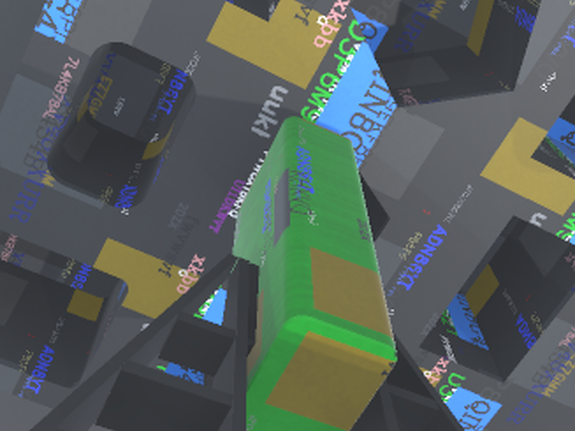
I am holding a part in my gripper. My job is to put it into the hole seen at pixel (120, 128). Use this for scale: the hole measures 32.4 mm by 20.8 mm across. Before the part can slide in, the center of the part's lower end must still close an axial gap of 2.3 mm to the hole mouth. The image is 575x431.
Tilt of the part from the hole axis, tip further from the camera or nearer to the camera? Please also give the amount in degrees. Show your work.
Tip at (293, 181)
50 mm back along its center line: (299, 374)
If it were straight, that would be at (309, 359)
The difference has a component of 16.6 px further from the camera
At about 6.33 px/mm, that's 16.6 / 6.33 = 2.6 mm
Its tail end leans asin(2.6 / 50) = 3° that way, so its tip points nearer to the camera
Final answer: 3 degrees nearer
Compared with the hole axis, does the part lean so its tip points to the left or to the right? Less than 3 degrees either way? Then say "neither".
neither
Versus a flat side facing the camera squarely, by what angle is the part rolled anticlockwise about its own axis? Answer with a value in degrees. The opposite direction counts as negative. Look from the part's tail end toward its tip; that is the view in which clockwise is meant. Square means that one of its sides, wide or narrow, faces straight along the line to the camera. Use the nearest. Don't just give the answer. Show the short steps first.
Across its tip, its midline runs from (259, 167) to (326, 194)
Square to the camera, that would run from (256, 182) to (330, 180)
So it's rolled about 27° clockwise
Final answer: -27
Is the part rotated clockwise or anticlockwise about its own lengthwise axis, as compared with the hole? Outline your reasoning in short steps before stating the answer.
Across its tip, its midline runs from (259, 167) to (326, 194)
Matched to the hole, that would run from (260, 166) to (326, 196)
So it's rolled about 3° anticlockwise
Final answer: Anticlockwise
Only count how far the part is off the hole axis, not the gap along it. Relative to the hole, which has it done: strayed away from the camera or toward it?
away
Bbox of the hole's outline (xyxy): [47, 41, 194, 208]
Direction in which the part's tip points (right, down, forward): [-0.02, -0.40, 0.91]
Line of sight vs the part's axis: 30 degrees
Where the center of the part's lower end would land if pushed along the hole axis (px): (293, 176)
